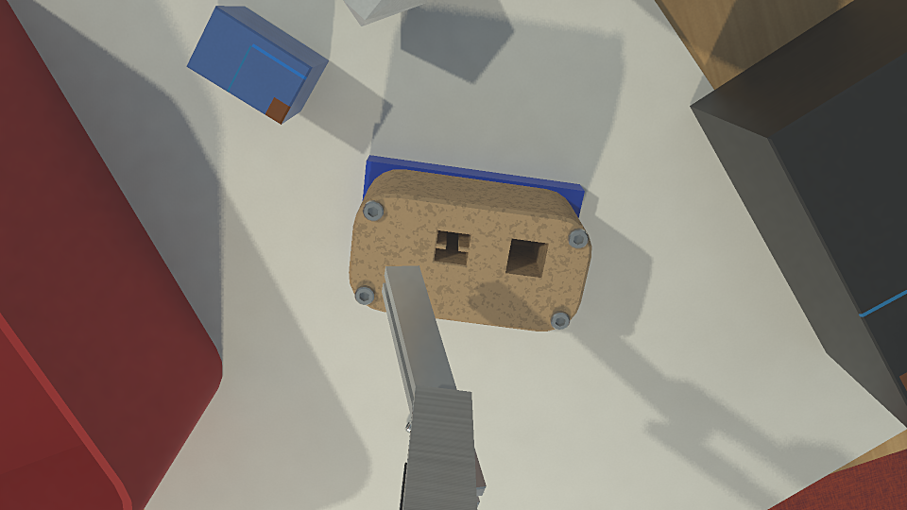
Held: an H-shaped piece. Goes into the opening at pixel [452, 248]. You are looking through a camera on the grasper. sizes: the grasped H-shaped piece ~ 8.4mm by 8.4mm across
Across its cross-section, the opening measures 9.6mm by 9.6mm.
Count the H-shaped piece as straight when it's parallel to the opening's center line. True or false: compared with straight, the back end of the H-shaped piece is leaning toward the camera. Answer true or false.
false
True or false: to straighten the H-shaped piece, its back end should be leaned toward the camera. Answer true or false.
true
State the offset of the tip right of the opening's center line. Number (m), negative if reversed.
-0.013
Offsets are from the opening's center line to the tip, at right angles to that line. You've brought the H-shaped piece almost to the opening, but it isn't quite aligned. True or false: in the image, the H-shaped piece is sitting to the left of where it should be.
True
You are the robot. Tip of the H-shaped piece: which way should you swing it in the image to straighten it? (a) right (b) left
a
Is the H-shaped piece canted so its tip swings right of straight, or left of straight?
Left
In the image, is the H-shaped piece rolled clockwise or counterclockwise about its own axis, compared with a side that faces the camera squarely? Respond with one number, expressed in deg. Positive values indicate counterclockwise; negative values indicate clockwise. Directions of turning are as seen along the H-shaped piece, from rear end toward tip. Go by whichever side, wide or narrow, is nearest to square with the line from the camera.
-18
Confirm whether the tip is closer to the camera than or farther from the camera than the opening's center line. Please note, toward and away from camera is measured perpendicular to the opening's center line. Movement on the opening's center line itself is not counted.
closer
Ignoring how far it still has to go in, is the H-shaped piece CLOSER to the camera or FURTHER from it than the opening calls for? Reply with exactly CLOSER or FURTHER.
CLOSER
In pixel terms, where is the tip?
(400, 277)
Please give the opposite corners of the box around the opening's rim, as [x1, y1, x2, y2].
[434, 230, 470, 265]
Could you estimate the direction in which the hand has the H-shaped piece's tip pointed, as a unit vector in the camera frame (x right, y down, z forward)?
[-0.24, -0.66, 0.71]
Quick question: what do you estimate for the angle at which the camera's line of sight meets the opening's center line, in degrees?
20
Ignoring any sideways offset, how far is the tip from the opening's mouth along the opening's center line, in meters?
0.028 m
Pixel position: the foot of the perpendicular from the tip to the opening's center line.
(452, 287)
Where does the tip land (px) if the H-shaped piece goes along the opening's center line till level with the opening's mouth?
(407, 240)
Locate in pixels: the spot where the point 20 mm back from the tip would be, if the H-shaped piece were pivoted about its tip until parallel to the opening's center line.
(393, 312)
